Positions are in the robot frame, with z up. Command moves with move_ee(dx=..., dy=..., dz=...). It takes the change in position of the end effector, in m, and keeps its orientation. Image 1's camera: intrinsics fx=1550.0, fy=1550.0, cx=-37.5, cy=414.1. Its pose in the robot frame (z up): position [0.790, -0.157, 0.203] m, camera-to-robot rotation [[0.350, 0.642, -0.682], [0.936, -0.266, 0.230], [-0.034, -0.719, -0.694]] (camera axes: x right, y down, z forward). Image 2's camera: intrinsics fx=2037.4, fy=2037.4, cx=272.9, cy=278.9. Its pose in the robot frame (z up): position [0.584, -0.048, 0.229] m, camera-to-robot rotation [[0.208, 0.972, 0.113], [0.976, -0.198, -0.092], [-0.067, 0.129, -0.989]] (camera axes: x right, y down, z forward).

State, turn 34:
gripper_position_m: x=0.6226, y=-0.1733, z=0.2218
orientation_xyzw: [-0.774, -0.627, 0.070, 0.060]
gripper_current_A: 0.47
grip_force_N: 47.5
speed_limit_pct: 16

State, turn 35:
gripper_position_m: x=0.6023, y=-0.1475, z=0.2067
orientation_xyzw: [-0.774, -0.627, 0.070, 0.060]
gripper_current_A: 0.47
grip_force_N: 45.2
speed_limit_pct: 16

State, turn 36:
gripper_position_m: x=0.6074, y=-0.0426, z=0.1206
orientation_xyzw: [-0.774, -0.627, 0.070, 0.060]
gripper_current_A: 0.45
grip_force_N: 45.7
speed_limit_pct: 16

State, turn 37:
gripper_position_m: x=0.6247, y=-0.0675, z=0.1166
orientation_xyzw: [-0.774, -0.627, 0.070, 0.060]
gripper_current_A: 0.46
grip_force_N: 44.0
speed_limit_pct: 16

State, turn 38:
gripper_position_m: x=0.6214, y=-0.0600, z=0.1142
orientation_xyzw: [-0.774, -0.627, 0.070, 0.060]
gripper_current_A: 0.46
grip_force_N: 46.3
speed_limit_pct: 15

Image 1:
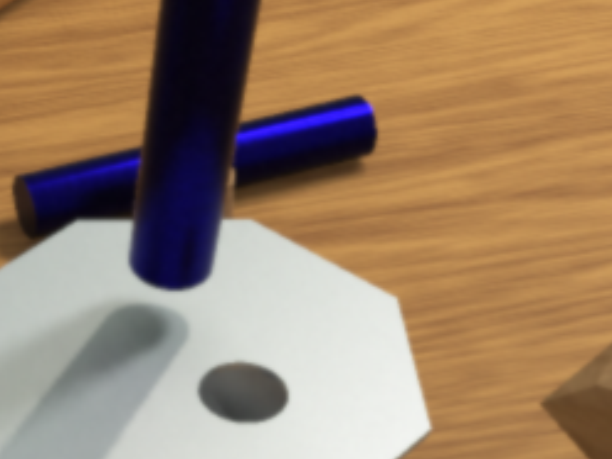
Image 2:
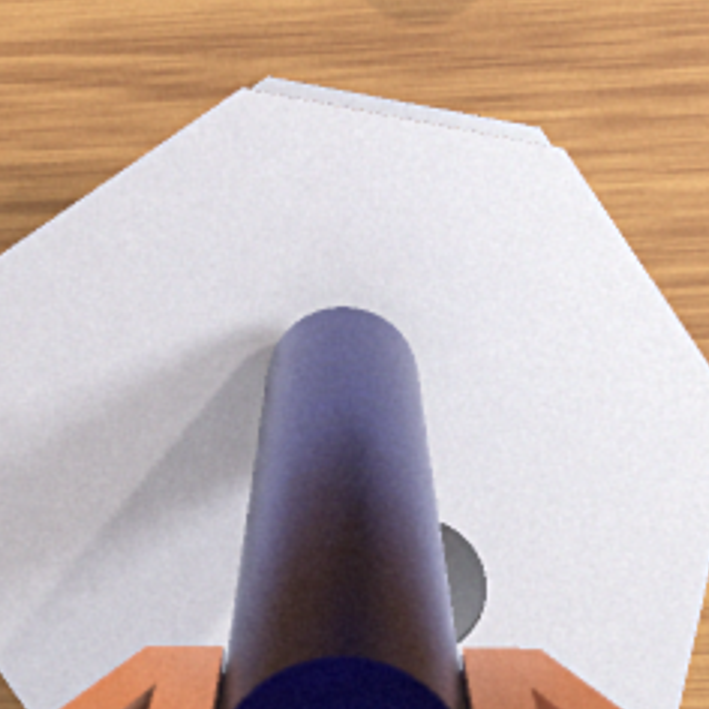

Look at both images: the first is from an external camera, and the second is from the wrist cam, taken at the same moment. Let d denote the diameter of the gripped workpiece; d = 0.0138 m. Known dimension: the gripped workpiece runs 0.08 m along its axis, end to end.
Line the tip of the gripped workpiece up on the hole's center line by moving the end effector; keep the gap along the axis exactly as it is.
move_ee(dx=0.0230, dy=0.0019, dz=0.0000)
